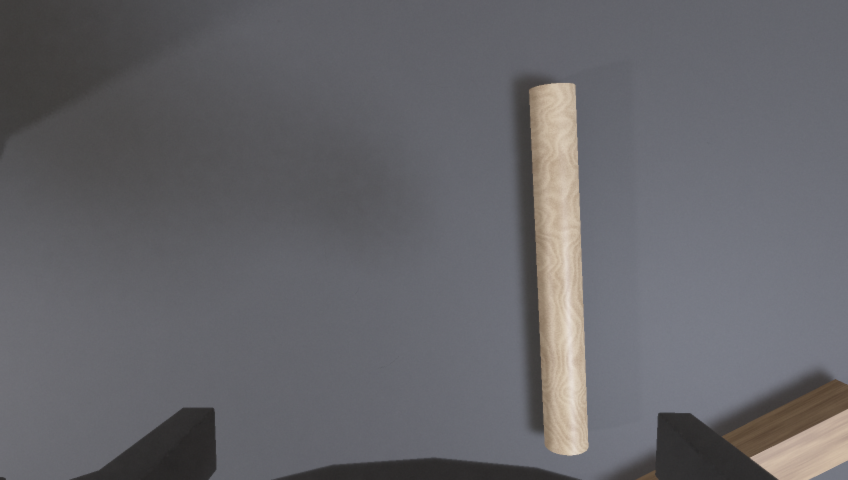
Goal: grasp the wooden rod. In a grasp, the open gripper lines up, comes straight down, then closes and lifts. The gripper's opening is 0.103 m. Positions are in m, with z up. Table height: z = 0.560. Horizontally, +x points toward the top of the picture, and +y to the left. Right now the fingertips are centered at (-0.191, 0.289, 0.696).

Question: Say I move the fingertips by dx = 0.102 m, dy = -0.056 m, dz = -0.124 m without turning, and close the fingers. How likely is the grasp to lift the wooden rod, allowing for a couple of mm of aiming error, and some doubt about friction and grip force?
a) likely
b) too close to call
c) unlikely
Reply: b
